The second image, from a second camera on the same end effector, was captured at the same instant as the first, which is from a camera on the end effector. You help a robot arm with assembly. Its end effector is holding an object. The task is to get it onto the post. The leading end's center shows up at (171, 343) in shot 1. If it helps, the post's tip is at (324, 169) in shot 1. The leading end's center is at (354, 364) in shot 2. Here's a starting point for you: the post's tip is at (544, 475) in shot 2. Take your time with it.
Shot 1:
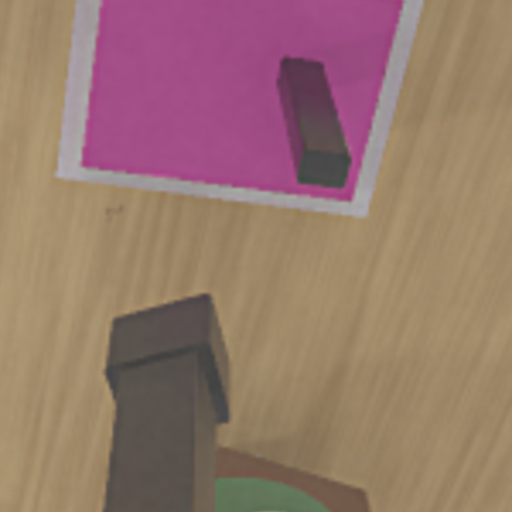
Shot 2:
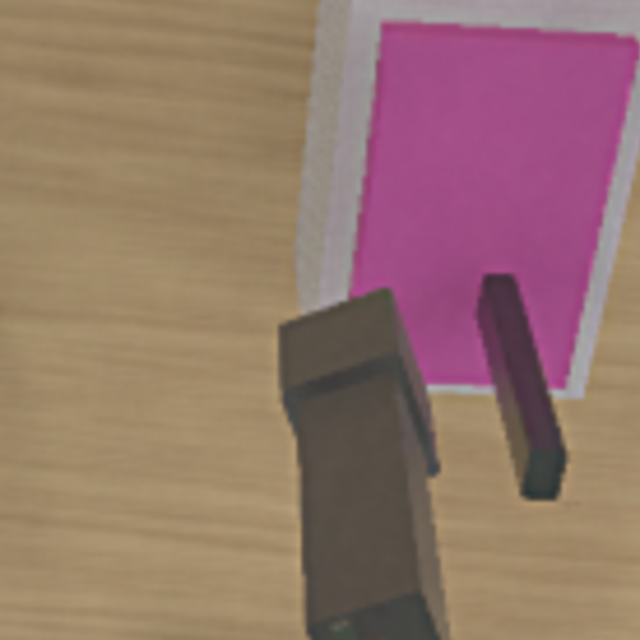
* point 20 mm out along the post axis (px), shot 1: (339, 228)
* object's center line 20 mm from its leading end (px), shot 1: (166, 419)
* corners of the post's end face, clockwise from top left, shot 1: (303, 148), (353, 155), (344, 189), (295, 183)
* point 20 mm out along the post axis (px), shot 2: (573, 581)
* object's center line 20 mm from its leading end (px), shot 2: (364, 466)
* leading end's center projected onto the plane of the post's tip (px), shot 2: (350, 333)
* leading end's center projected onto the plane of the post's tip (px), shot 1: (171, 323)
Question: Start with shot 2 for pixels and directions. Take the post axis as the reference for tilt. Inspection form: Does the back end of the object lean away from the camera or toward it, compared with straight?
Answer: The back end leans 2° toward the camera.
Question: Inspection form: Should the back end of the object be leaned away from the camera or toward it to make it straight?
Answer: The back end should be leaned 2° away from the camera.
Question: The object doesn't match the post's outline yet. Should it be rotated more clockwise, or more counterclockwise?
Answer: It should be rotated more clockwise.
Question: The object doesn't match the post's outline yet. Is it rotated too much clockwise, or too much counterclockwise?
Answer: It's rotated too much counterclockwise.
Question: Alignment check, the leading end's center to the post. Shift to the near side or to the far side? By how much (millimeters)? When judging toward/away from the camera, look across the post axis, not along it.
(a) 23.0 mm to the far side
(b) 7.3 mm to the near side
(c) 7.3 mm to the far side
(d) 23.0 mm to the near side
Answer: a
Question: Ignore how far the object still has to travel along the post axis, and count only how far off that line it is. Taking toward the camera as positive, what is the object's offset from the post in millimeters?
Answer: 23.0 mm
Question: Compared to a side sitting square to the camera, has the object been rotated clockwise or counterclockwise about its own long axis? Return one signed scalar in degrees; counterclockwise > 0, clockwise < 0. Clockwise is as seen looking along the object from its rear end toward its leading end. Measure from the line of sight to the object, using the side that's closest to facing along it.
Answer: 14
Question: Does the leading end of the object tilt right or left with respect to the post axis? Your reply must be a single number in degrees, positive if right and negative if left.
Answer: 1
